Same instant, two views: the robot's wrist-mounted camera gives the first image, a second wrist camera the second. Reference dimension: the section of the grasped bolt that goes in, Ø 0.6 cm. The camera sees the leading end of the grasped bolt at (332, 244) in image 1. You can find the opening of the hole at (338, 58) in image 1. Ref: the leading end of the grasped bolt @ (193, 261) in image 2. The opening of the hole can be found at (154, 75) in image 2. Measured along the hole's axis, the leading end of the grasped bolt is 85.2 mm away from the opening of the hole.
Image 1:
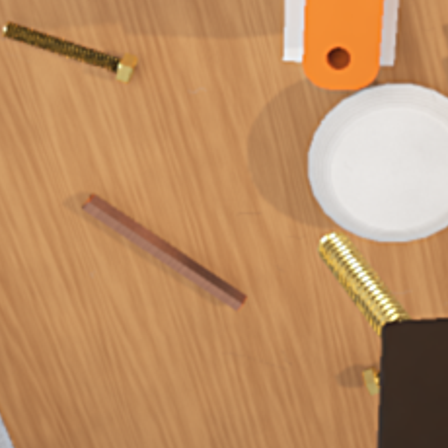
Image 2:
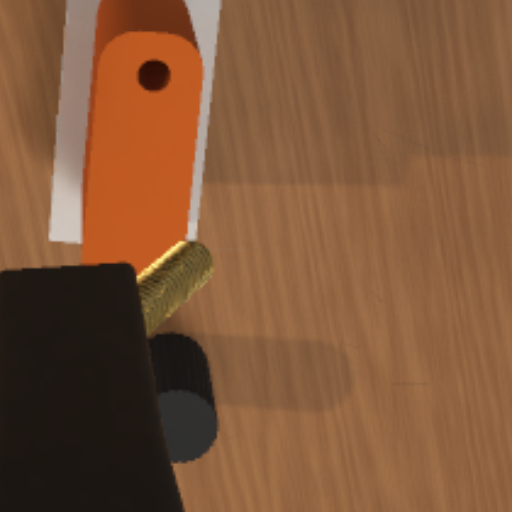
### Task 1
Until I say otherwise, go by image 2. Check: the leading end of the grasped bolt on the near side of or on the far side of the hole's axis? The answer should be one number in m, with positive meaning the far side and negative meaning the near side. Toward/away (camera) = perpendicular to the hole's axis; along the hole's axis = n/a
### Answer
-0.0032
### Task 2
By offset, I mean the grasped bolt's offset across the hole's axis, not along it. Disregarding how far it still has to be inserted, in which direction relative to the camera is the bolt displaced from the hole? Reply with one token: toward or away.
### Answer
toward
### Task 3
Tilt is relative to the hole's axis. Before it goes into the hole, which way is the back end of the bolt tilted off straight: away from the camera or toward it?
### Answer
The back end is tilted 11° toward the camera.
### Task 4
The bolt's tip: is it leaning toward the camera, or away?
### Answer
away
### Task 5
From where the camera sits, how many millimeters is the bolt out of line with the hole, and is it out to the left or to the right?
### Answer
1.4 mm, to the right
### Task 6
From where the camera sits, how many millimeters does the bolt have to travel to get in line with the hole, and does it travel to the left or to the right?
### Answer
1.4 mm, to the left
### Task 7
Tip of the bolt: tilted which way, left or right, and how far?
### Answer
24° to the right
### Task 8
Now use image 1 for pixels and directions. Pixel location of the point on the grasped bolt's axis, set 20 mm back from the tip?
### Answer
(384, 313)
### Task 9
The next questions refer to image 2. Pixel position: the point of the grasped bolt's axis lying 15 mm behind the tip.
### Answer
(148, 300)
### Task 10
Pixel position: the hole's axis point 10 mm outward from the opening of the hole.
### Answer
(156, 93)
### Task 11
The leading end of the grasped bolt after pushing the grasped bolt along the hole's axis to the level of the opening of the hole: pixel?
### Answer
(158, 58)
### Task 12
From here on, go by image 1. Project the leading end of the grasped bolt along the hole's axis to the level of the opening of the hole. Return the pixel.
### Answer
(335, 71)
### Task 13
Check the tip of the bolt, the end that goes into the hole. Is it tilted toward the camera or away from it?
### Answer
Toward the camera
